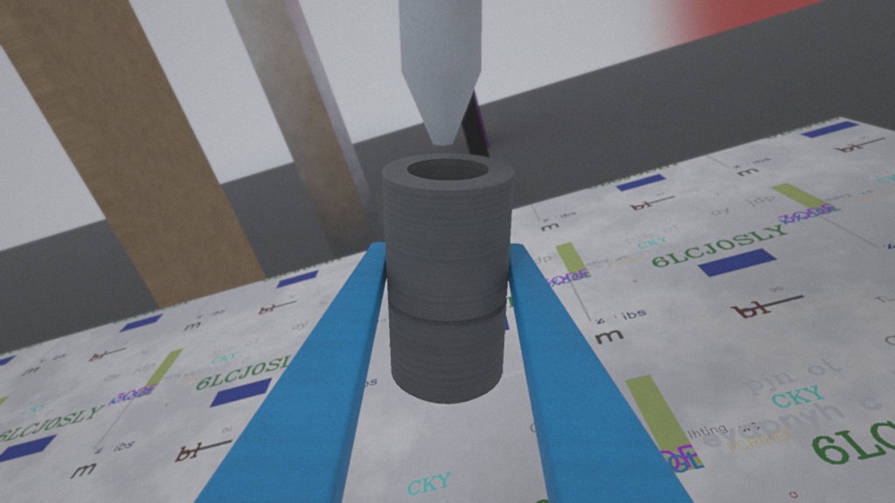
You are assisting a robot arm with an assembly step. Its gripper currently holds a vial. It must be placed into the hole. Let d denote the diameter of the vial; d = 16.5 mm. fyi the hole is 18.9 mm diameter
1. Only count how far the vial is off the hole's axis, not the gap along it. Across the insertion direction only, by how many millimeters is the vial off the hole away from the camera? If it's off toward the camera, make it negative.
-5.6 mm
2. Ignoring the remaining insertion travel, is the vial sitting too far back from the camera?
No.
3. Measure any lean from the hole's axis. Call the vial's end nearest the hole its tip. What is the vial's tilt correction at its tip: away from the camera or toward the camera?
The tip needs 5° away from the camera.
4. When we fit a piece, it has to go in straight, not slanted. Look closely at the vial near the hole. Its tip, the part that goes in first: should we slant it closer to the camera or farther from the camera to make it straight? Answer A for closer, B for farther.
B
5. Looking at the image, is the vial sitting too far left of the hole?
Yes
